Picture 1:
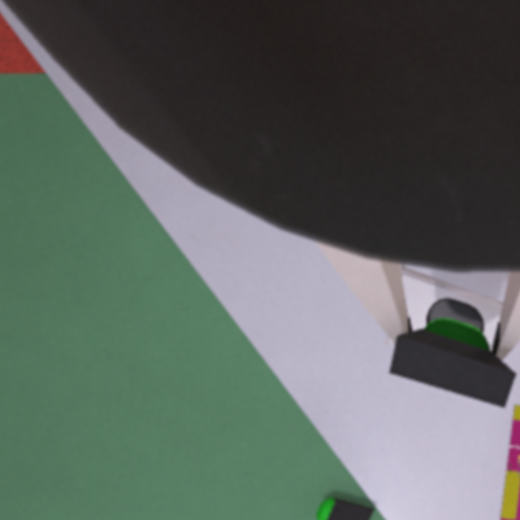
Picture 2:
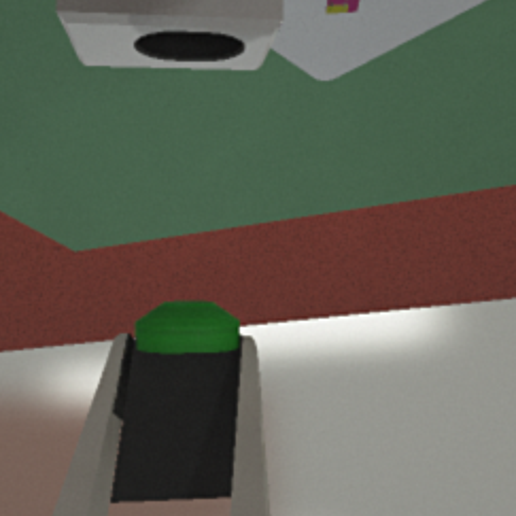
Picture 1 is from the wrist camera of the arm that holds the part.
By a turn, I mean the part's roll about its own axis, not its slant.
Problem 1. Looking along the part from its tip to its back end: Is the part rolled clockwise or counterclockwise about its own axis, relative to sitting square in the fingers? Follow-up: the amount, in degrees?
Counterclockwise, 14.5°
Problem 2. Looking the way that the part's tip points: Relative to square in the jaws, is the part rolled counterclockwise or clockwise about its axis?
Clockwise
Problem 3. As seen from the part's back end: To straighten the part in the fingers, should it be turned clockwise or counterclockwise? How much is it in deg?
Counterclockwise, 14.5°
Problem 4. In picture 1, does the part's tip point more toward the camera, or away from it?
Away
